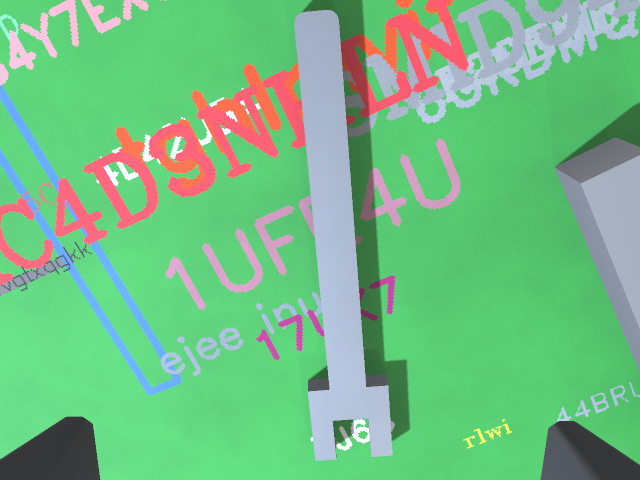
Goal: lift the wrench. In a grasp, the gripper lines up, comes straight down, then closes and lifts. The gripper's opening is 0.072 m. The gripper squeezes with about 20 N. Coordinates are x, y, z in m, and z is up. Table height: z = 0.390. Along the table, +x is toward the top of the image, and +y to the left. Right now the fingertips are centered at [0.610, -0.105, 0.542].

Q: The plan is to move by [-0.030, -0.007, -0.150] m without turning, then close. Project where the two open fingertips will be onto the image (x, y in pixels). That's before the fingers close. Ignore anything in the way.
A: [250, 273] and [428, 275]

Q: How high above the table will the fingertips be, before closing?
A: 0.003 m

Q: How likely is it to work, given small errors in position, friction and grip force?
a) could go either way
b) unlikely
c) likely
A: c
